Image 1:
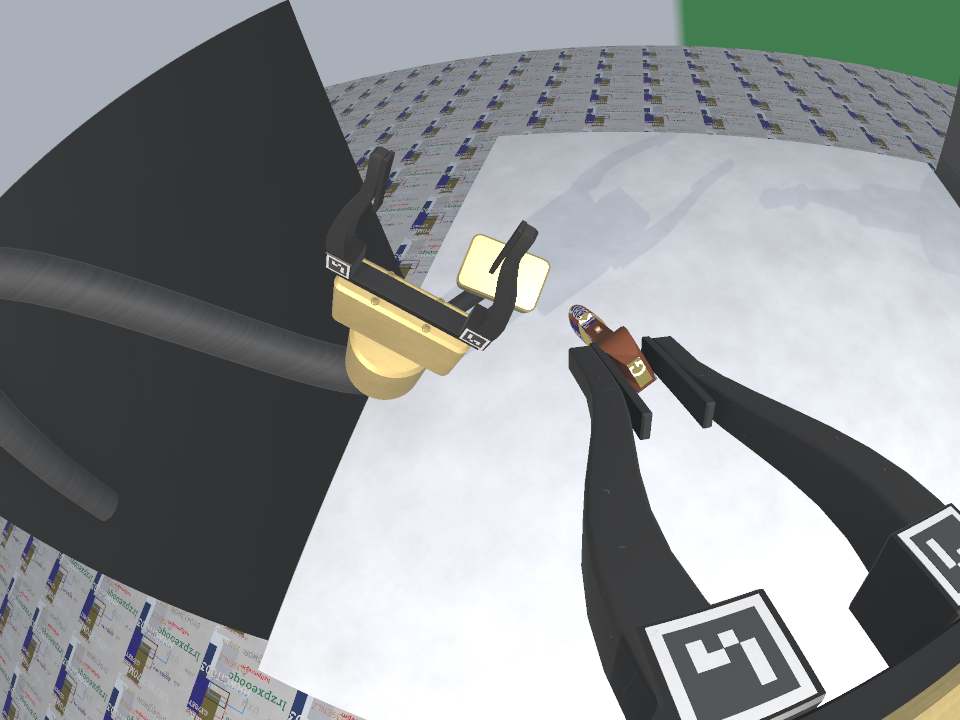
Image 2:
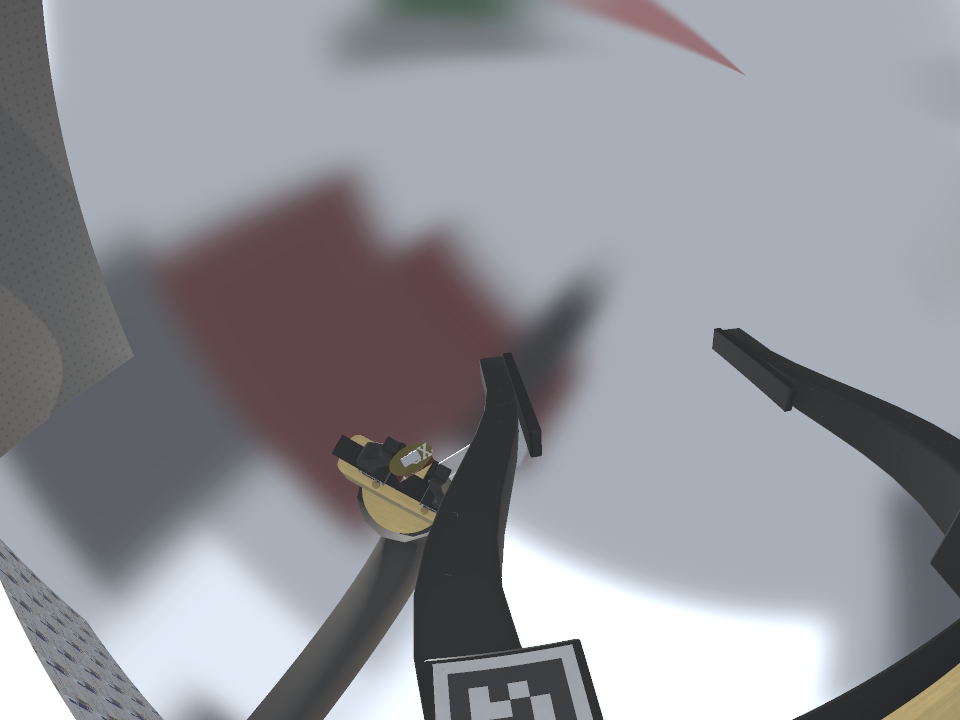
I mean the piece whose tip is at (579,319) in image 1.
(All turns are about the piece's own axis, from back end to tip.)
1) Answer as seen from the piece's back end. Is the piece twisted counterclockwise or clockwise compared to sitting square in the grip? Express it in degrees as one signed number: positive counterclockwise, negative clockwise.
31
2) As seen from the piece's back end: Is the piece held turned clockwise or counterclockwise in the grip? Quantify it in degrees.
counterclockwise, 31°
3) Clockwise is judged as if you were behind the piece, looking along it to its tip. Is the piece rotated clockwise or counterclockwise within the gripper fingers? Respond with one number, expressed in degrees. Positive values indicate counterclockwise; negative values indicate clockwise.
31
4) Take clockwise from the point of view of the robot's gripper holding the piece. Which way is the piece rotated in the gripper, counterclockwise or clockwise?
counterclockwise
